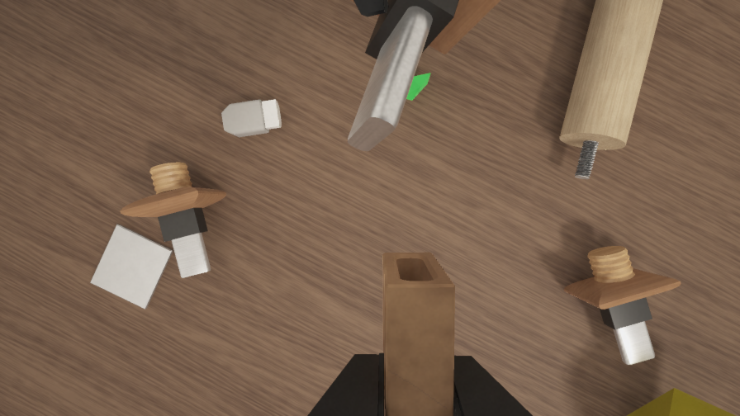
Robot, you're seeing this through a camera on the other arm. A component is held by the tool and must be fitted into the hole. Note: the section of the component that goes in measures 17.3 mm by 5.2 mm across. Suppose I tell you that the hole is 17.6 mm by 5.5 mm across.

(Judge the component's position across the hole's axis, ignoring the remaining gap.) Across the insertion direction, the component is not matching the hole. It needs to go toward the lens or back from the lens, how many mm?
Toward the lens, 2.9 mm.

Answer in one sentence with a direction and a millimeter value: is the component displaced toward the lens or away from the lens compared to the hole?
It is displaced 2.9 mm away from the lens.

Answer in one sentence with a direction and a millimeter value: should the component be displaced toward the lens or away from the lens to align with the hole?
It should be displaced 2.9 mm toward the lens.

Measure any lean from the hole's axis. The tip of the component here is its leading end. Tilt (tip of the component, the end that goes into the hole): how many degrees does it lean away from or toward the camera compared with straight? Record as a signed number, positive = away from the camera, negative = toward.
-21°

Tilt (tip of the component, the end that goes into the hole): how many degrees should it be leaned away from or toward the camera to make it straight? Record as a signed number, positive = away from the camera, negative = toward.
21°

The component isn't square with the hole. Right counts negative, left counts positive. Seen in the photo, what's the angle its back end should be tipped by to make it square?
17°

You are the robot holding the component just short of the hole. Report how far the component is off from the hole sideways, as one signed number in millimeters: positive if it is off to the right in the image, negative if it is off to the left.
-8.1 mm

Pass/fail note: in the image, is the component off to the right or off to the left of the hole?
Off to the left
